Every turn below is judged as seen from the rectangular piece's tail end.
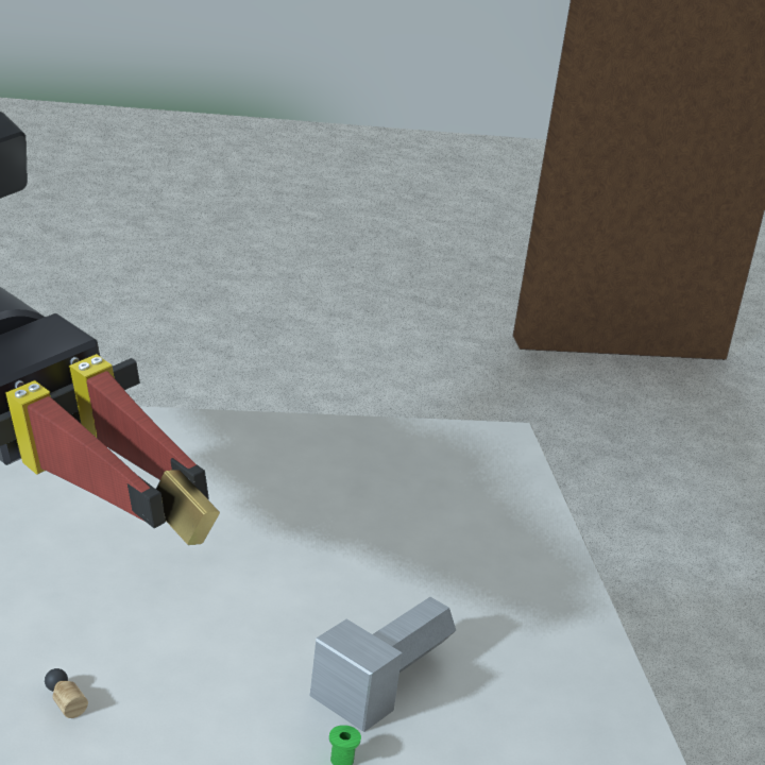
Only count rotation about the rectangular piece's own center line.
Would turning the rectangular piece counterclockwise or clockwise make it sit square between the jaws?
clockwise
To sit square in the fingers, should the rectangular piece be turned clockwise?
yes
